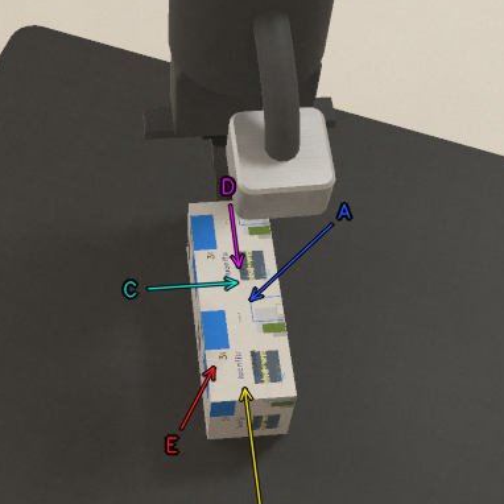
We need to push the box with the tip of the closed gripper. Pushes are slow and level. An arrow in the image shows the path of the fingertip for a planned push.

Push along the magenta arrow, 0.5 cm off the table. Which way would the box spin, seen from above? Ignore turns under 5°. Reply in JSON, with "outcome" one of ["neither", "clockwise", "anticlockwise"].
{"outcome": "neither"}
